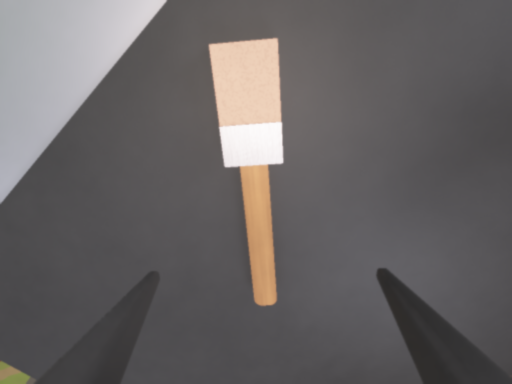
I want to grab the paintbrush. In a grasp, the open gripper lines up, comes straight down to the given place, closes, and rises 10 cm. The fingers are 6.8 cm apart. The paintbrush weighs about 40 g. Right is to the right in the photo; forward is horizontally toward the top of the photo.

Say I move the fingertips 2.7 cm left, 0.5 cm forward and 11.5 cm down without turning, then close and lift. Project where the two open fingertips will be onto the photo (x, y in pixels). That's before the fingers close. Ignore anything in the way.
[172, 150] and [274, 147]

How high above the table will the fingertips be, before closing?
0.3 cm

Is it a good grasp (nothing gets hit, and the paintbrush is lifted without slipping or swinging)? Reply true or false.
false

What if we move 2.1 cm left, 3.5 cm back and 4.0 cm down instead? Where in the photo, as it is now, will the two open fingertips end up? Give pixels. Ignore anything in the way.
[153, 274] and [292, 273]

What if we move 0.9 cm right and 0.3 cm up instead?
[184, 282] and [409, 279]
